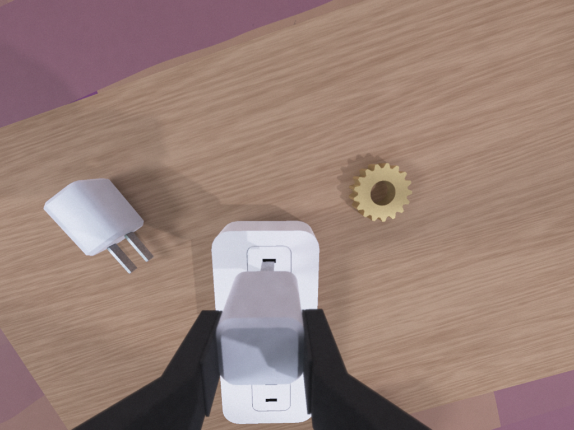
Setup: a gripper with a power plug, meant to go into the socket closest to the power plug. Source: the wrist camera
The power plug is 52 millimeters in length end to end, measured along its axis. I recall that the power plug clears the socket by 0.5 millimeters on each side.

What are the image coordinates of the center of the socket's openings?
(269, 271)
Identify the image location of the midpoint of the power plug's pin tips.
(268, 274)
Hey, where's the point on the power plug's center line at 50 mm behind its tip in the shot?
(261, 351)
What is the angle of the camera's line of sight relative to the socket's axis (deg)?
25°
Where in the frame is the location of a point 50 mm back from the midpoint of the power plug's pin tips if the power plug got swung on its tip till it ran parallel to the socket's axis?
(260, 344)
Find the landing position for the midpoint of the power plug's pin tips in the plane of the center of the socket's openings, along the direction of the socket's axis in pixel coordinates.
(269, 266)
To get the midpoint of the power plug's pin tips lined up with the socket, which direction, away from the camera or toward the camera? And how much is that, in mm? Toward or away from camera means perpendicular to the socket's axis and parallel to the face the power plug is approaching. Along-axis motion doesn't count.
away, 3.1 mm
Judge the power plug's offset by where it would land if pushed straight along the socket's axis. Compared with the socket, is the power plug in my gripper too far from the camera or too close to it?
It's too close to the camera.
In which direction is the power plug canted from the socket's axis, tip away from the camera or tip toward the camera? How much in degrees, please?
toward, 3°
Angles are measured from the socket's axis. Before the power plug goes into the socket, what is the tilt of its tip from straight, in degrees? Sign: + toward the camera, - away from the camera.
+3°
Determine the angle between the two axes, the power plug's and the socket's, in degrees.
3°
